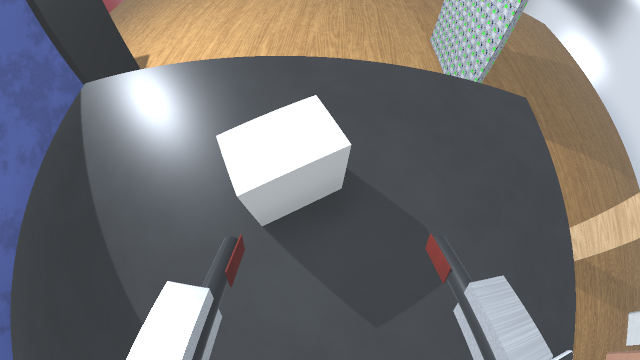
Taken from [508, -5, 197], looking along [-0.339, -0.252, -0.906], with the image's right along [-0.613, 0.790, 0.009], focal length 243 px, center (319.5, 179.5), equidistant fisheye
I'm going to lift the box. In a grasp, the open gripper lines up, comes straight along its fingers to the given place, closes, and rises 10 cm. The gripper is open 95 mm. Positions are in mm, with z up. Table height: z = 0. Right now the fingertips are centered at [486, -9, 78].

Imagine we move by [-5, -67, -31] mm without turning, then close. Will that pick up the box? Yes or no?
No

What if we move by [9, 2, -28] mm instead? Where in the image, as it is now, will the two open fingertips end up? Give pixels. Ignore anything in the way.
[249, 262] and [404, 262]

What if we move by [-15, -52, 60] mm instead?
[150, 98] and [390, 88]

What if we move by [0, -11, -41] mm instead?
[249, 242] and [389, 243]

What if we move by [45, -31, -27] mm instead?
[180, 267] and [327, 279]

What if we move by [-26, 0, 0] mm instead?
[275, 205] and [446, 204]

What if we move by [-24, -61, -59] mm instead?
[232, 186] and [347, 187]

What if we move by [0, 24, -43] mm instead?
[289, 277] and [428, 271]

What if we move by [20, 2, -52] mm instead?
[249, 278] and [385, 279]
